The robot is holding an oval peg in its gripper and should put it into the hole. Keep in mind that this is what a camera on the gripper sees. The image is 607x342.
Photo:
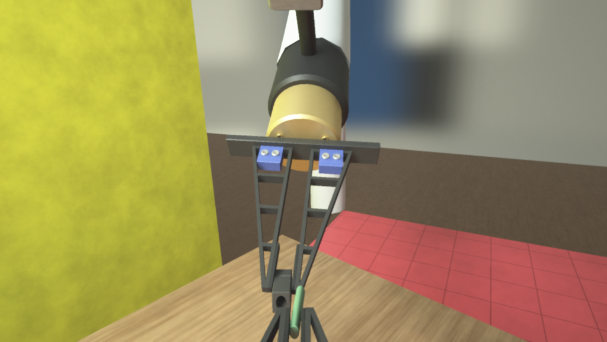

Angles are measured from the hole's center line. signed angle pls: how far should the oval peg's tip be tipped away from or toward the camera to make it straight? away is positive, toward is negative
+4°
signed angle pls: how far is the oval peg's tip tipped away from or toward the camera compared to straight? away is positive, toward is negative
-4°
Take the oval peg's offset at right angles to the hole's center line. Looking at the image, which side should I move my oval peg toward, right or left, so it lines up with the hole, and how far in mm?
Left, 9.5 mm
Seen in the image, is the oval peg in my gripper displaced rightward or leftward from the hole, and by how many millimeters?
Rightward, 9.5 mm
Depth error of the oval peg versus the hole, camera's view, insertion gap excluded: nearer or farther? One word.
nearer
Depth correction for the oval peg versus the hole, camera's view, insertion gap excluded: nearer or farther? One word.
farther
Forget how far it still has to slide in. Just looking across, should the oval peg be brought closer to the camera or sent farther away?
farther away
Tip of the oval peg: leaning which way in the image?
Right
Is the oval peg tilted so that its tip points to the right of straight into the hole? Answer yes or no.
yes
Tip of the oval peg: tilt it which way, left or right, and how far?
5° to the left
